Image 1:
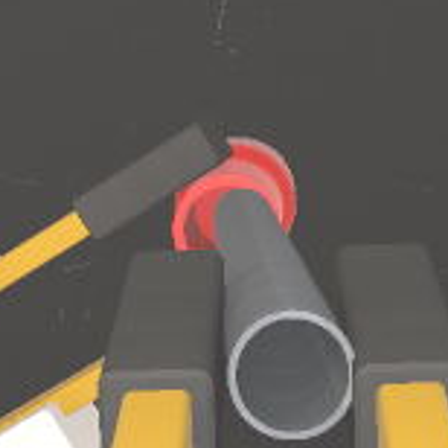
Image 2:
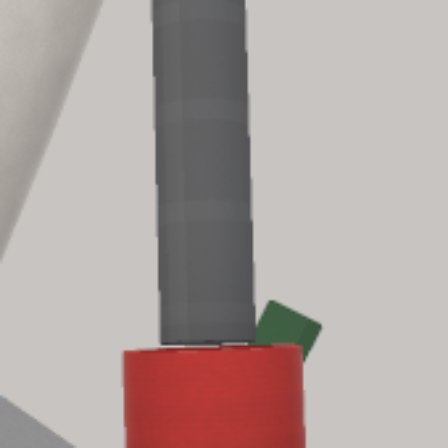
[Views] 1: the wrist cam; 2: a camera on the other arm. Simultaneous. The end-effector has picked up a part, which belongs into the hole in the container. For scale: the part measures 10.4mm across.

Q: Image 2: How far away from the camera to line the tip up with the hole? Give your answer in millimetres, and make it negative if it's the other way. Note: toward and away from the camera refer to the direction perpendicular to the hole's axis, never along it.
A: -3.6
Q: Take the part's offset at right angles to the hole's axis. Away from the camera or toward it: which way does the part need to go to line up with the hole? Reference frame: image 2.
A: toward
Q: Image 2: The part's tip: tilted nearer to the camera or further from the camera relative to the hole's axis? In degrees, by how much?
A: 4 degrees nearer
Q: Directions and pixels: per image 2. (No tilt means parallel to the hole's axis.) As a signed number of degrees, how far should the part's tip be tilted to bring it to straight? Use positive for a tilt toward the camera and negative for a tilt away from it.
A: -4°
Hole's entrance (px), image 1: (227, 229)
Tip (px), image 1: (243, 217)
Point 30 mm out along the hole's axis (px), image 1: (218, 255)
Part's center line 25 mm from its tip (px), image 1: (247, 232)
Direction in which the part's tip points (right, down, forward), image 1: [-0.05, 0.01, 1.00]
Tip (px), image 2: (208, 342)
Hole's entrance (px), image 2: (212, 348)
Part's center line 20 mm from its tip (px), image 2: (203, 161)
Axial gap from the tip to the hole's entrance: 0.5 mm
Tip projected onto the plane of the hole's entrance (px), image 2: (208, 347)
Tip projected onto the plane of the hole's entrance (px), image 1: (243, 216)
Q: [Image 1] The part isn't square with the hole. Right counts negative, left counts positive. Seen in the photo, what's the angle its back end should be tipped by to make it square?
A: 4°
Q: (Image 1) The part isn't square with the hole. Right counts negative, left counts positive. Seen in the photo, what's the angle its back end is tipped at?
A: -4°
